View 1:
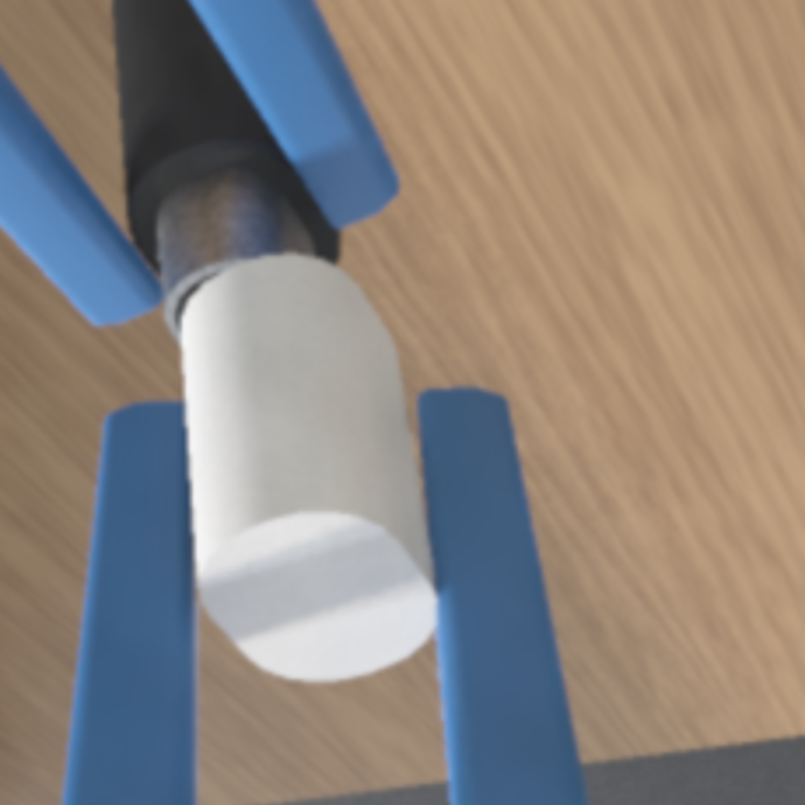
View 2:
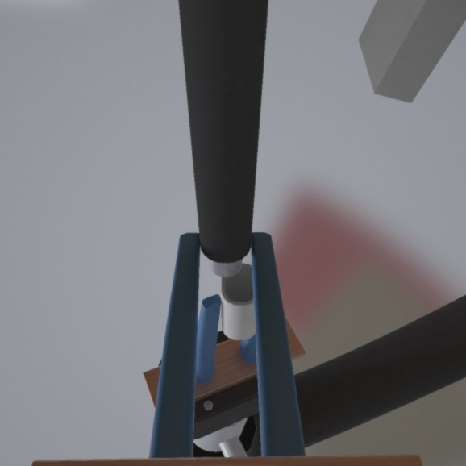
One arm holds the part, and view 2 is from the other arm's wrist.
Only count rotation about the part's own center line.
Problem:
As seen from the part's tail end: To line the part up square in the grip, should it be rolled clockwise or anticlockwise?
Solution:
Clockwise

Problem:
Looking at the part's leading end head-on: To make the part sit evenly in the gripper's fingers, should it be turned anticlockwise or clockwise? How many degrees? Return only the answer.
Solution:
24.5 degrees anticlockwise

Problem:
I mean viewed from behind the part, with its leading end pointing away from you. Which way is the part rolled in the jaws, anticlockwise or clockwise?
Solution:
Anticlockwise

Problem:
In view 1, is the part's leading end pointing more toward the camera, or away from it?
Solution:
Away
